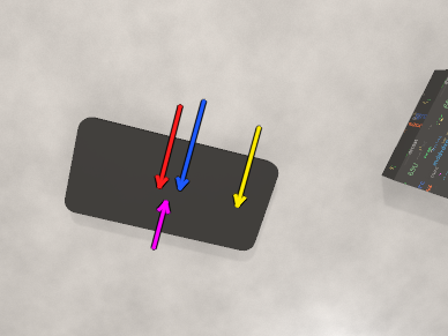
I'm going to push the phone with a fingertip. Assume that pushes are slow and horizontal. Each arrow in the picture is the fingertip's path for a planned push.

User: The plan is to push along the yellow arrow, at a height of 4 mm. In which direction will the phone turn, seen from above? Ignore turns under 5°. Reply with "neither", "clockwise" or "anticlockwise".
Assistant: clockwise
